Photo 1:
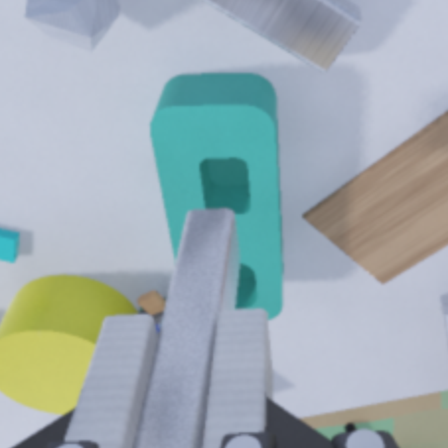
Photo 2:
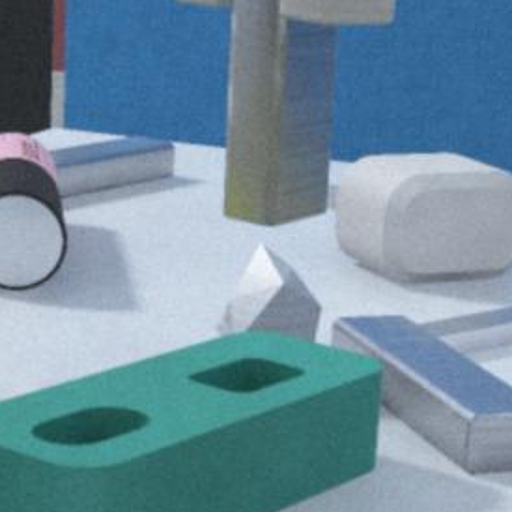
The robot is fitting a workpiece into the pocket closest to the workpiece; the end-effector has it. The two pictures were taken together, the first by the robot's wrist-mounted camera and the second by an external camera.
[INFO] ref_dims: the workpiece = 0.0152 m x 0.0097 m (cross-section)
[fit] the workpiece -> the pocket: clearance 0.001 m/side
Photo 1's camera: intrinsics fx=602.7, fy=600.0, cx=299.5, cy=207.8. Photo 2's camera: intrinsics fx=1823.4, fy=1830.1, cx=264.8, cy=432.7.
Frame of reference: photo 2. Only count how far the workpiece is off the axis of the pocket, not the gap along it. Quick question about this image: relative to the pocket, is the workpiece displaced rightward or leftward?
It's displaced rightward.

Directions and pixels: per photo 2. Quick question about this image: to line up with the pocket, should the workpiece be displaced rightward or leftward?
It should be displaced leftward.

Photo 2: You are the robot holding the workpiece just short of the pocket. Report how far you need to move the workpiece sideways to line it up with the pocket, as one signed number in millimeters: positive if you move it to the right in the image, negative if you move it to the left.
-3 mm

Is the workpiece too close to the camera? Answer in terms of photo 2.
No.
